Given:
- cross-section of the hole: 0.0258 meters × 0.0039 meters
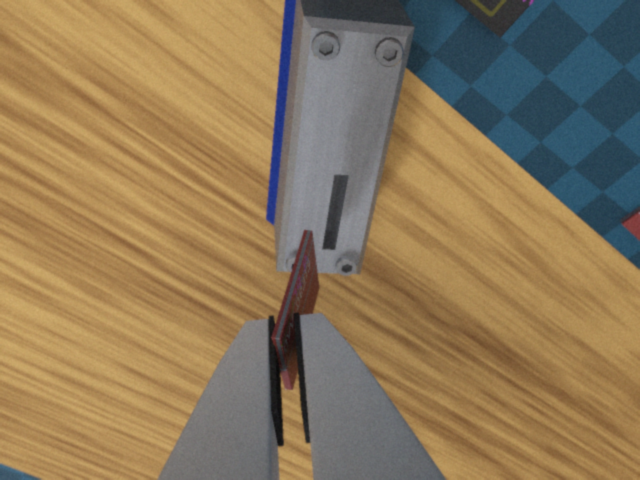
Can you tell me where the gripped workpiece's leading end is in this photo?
(312, 259)
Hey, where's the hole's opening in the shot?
(334, 213)
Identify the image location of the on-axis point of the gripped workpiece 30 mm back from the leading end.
(284, 358)
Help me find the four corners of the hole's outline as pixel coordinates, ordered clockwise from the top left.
(334, 174), (348, 175), (335, 249), (322, 249)
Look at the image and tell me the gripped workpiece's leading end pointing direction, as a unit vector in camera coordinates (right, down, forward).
[0.21, -0.75, 0.63]
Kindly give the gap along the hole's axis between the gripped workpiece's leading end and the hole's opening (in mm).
14.0 mm
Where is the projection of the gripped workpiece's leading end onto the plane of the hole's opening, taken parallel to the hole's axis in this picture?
(308, 227)
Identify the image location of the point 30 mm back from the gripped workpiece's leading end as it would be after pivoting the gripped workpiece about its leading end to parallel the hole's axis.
(322, 345)
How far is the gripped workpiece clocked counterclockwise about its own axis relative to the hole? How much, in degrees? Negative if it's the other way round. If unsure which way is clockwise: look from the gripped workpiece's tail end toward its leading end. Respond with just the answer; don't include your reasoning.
11
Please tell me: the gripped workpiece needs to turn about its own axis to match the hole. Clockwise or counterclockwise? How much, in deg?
Clockwise, 11°
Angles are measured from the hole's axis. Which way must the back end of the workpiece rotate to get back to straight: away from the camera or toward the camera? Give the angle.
Toward the camera, 10°
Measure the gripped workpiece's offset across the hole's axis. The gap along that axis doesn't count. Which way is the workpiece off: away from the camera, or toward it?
away
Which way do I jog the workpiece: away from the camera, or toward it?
toward
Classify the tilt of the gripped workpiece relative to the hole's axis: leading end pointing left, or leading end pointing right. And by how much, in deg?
Right, 18°
